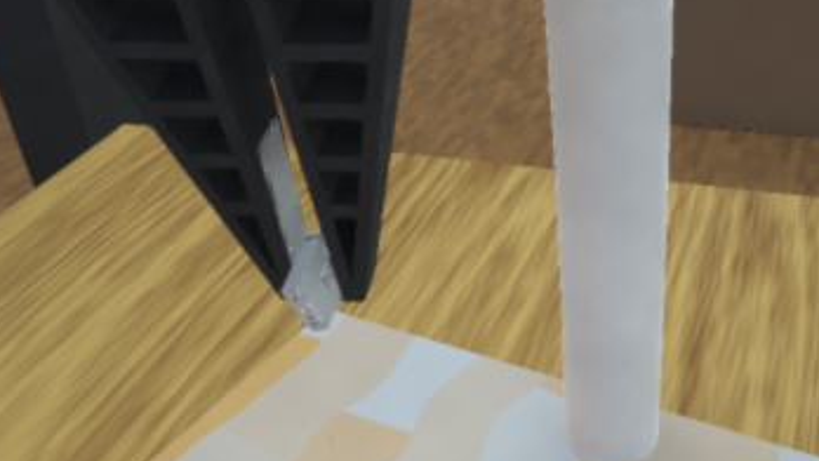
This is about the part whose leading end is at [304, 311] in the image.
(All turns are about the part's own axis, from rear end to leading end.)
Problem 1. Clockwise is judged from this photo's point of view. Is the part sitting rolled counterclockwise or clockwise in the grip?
counterclockwise
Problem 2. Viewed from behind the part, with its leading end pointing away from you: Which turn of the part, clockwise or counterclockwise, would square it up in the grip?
counterclockwise
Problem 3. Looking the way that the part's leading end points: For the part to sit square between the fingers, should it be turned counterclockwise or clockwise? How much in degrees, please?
counterclockwise, 20°
